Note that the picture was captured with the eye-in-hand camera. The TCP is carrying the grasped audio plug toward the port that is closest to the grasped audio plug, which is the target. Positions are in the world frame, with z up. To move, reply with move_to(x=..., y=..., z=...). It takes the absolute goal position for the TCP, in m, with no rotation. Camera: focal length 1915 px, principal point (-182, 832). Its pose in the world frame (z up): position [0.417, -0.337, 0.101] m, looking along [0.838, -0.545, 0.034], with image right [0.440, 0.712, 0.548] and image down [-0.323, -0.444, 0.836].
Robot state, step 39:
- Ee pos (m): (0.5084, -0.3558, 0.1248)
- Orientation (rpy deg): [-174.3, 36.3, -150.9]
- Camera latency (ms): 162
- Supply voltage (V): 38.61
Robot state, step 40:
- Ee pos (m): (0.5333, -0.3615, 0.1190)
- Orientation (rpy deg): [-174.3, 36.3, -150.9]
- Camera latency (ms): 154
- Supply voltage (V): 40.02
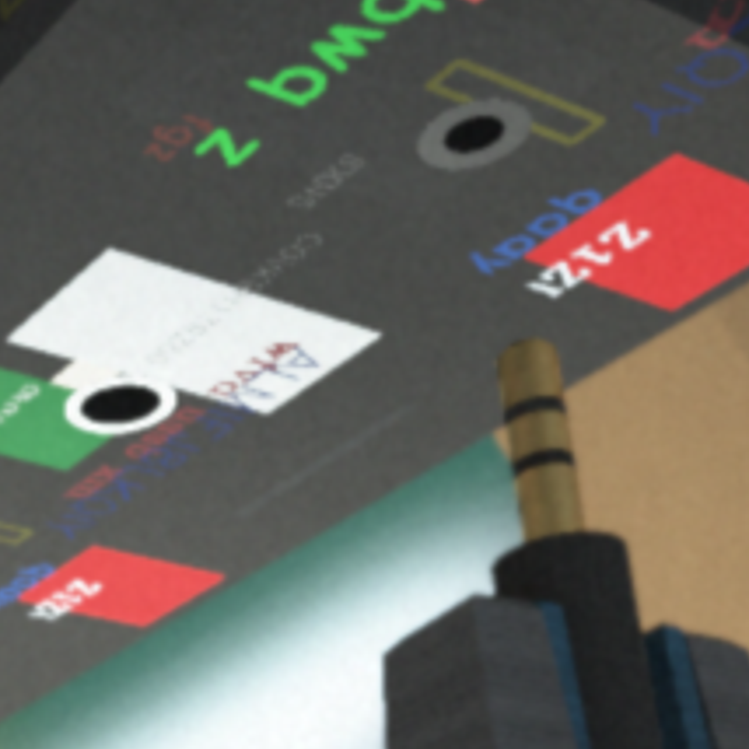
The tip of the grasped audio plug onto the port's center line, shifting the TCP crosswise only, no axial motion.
move_to(x=0.5354, y=-0.3632, z=0.1199)
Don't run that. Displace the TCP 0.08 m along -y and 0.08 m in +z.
move_to(x=0.5333, y=-0.4415, z=0.1990)
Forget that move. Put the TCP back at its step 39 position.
move_to(x=0.5084, y=-0.3558, z=0.1248)
